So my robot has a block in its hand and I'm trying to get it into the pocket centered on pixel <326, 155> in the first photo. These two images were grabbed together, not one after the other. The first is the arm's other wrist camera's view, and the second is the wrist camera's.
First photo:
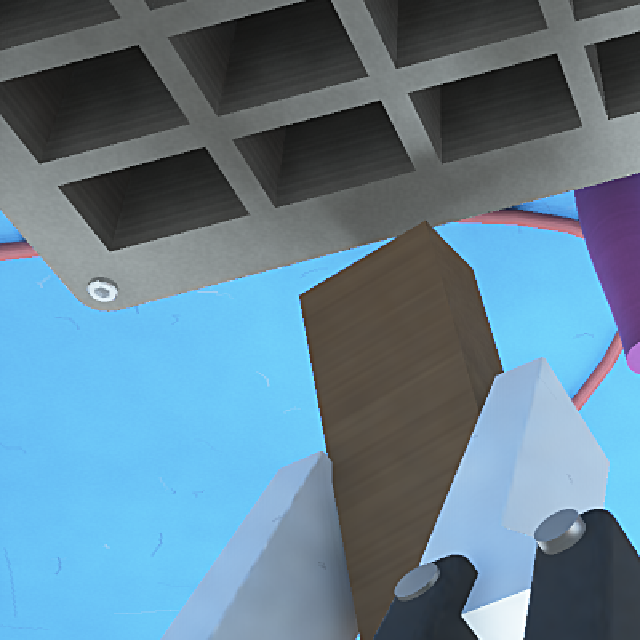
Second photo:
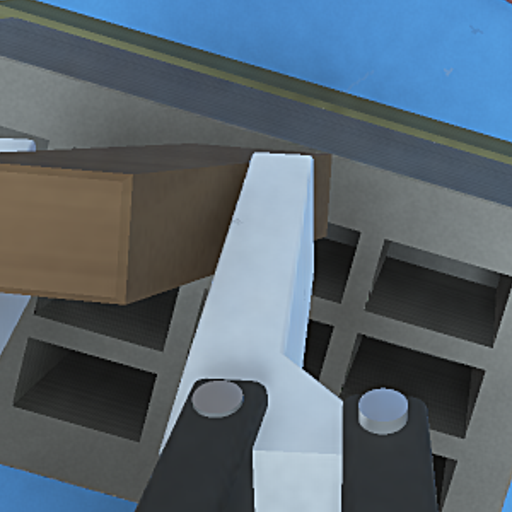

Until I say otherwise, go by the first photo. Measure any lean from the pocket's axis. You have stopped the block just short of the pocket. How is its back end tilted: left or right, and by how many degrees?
Right, 10.4°

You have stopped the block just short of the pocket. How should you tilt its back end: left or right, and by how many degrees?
Left, 10.4°

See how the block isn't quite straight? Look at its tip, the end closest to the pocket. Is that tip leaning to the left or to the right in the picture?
Left

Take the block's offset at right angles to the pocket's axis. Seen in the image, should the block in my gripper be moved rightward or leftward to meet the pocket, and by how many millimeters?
Leftward, 10.1 mm

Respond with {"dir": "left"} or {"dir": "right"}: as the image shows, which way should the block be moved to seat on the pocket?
{"dir": "left"}

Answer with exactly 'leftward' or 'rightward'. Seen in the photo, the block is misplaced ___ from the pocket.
rightward

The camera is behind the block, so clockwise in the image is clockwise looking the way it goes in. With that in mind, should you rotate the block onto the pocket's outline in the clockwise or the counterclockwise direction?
Rotate it in the clockwise direction.

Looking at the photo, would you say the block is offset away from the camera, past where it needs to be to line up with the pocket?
Yes

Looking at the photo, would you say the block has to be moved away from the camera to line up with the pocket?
No

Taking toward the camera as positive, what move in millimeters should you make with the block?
9.6 mm
